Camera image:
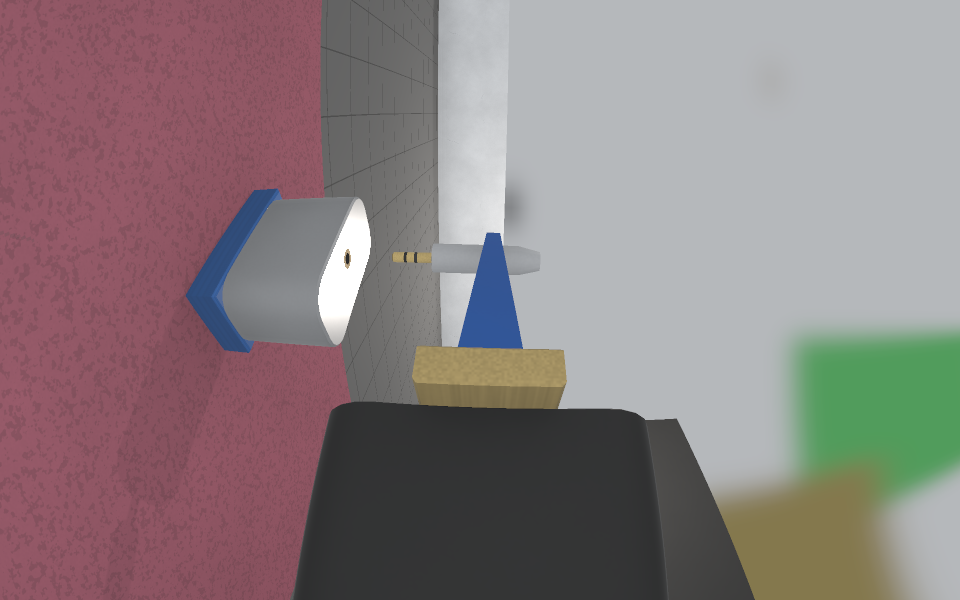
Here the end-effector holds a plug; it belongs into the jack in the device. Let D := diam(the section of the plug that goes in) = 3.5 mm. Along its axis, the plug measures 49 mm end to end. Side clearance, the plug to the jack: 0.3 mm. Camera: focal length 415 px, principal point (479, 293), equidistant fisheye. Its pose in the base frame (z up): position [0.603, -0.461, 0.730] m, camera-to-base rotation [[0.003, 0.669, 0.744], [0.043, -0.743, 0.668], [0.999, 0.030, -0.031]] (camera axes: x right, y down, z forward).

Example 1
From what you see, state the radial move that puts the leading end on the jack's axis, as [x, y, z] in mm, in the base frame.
[1.0, -0.2, 0.0]

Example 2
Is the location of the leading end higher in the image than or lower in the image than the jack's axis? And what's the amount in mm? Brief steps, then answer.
Leading end at (392, 256), jack at (347, 258)
Gap along the axis ≈ 16.5 mm
Pushed straight in, it lands at (347, 256)
Its miss has a component of 2.4 px toward the top of the picture
Scale that way ≈ 2.89 px/mm
Offset = 2.4 / 2.89 = 0.8 mm
=> 0.8 mm higher

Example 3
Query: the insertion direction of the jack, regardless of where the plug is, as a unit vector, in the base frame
[0.00, 0.00, -1.00]

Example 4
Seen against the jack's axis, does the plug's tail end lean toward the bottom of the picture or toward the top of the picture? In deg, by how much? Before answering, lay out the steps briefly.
Leading end at (392, 256)
30 mm back along its center line: (481, 259)
If it were straight, that would be at (481, 258)
The difference has a component of 0.5 px toward the bottom of the picture
At about 3.03 px/mm, that's 0.5 / 3.03 = 0.2 mm
Its tail end leans asin(0.2 / 30) = 0° that way
=> 0°

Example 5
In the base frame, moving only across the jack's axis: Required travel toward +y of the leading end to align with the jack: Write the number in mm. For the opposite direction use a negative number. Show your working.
Move toward the bottom of the picture ≈ 0.8 mm, along [0.73, -0.69, 0.00]
Move away from the viewer ≈ 0.6 mm, along [0.69, 0.73, 0.00]
y: 0.8 × -0.69 + 0.6 × 0.73 = -0.1 mm
=> -0.1
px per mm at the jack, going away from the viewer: 1.0
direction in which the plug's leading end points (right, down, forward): [-1.00, -0.04, 0.03]
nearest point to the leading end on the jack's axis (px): (393, 259)
